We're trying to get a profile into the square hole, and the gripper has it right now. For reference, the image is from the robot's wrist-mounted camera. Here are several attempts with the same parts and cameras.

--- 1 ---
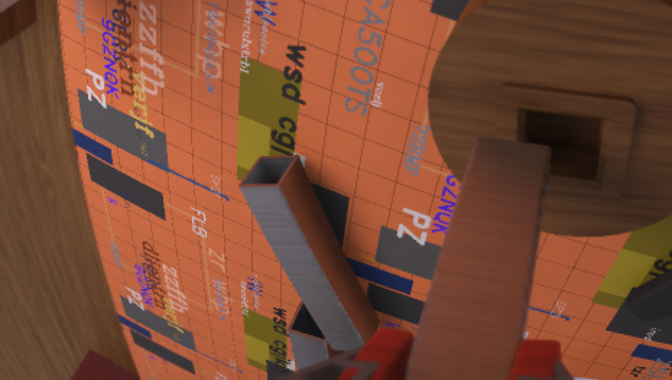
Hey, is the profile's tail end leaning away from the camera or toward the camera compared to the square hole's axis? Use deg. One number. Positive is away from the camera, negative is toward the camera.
2.9
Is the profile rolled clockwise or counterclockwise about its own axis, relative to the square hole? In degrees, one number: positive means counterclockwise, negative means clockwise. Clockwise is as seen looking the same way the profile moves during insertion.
-0.9
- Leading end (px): (511, 169)
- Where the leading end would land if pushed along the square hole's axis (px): (518, 144)

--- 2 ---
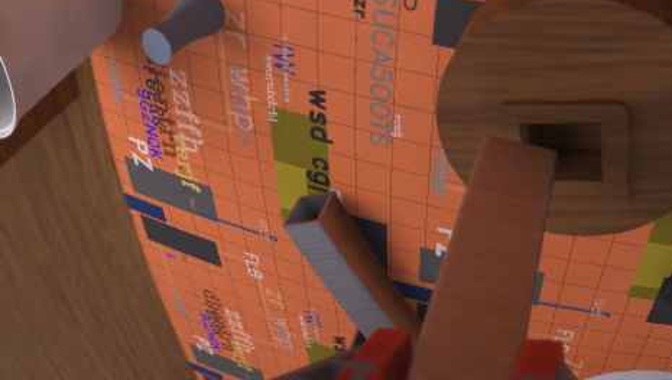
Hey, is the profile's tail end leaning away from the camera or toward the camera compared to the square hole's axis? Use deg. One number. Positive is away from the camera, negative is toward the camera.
2.6
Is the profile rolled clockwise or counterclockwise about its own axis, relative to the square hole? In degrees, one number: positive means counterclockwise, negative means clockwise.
-15.4
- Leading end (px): (515, 170)
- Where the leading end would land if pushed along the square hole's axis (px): (525, 127)

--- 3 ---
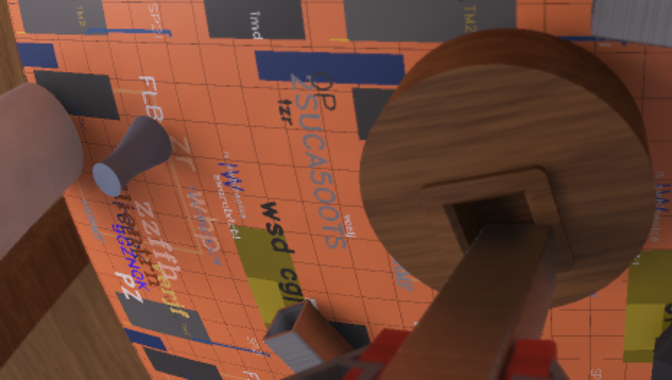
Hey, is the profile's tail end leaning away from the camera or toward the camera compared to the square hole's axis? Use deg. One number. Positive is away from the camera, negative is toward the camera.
-17.0
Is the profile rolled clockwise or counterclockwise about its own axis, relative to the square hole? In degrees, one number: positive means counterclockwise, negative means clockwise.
-10.7
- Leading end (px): (520, 256)
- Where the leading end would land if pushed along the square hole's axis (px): (521, 246)

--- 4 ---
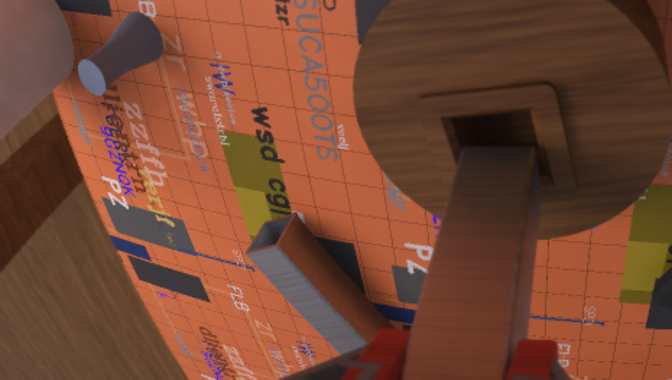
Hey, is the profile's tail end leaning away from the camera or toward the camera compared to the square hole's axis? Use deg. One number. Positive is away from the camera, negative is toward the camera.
0.1
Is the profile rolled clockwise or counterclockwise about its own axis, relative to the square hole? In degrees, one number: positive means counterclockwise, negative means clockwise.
-7.2
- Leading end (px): (502, 176)
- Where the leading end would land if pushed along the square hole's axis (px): (503, 170)

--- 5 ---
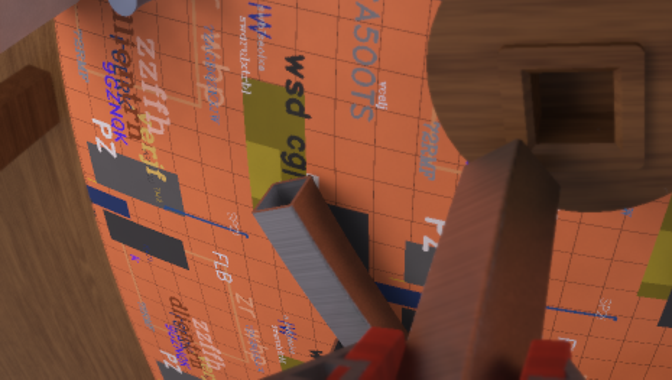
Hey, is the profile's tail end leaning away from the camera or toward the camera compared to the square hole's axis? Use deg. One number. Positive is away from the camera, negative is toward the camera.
3.9
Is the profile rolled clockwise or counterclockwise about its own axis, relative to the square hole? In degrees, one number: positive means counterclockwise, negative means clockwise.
30.5
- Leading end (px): (511, 178)
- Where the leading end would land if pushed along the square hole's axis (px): (514, 164)

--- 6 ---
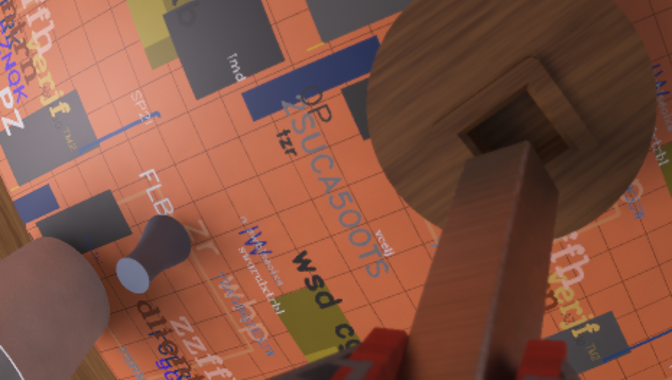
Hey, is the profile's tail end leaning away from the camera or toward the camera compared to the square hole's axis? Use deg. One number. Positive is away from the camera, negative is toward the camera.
16.8
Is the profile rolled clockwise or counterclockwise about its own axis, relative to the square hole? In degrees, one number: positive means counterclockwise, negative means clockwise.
-10.2
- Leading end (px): (512, 178)
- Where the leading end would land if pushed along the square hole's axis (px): (508, 160)

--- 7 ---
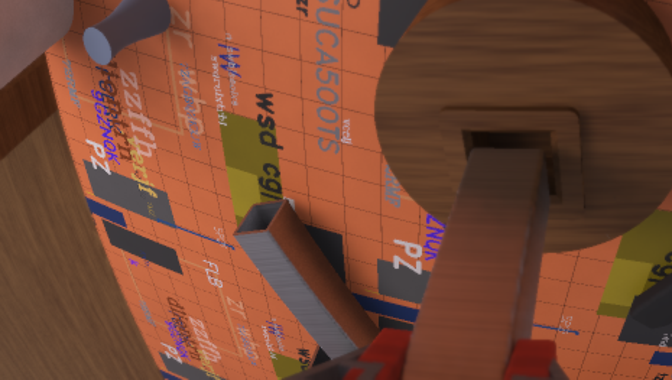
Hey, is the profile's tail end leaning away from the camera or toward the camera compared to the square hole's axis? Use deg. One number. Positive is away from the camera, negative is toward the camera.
0.0
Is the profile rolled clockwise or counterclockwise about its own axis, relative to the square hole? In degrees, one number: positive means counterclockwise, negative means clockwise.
0.0
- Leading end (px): (511, 178)
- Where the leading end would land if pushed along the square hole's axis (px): (513, 168)
